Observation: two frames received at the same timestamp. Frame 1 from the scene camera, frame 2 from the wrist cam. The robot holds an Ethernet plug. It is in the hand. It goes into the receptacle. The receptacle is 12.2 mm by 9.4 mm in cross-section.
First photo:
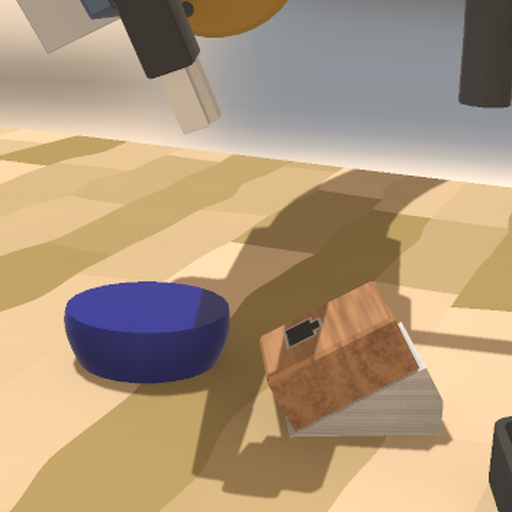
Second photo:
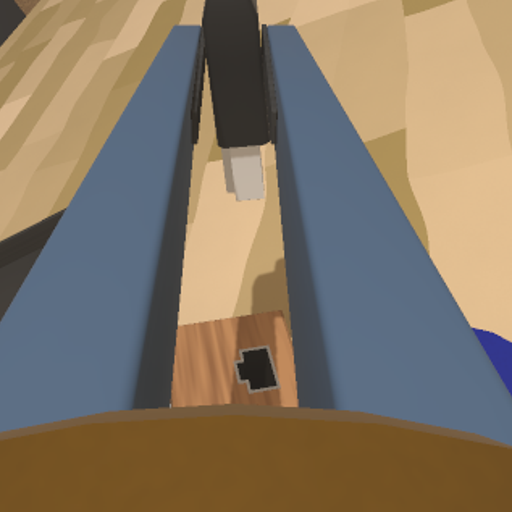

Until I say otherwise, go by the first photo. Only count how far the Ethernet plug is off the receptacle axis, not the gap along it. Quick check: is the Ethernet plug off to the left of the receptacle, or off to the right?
It's off to the right.
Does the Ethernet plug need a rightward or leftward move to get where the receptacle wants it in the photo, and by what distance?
Leftward, 3.1 mm
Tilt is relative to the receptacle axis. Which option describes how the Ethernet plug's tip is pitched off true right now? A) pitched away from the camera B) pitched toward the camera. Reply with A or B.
A
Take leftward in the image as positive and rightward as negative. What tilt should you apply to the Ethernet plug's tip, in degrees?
-5°
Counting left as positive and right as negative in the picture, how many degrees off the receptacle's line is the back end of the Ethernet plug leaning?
-5°
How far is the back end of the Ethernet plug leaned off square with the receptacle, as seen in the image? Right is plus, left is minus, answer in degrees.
5°
